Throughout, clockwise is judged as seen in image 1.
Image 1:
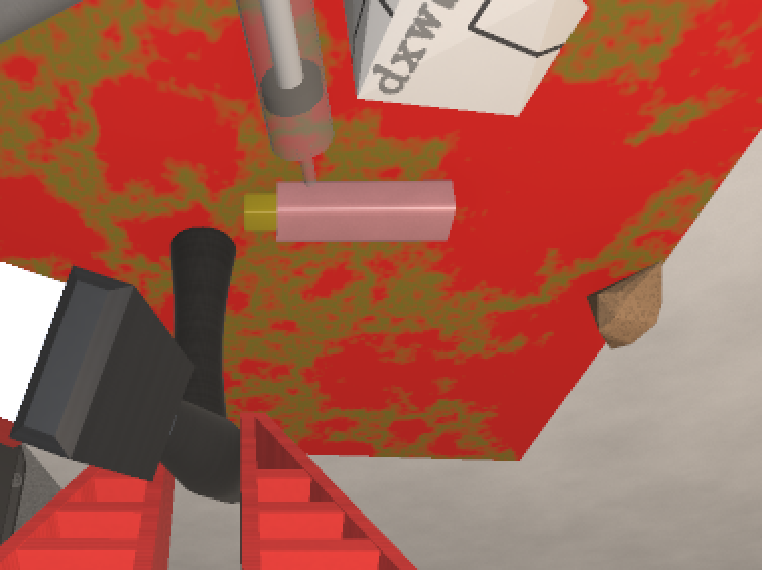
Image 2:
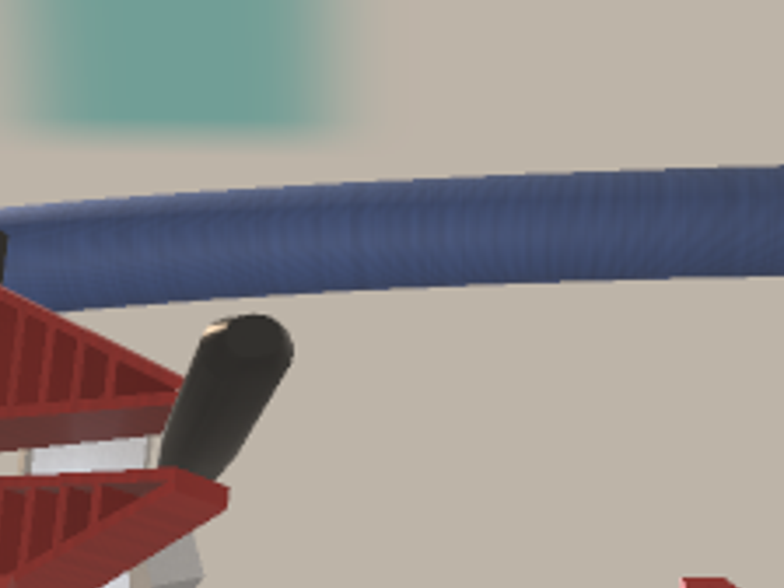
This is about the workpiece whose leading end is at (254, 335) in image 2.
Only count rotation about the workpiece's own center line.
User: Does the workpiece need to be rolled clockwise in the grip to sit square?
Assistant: no
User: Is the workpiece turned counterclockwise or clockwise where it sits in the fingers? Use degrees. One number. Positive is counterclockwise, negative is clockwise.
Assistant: -20
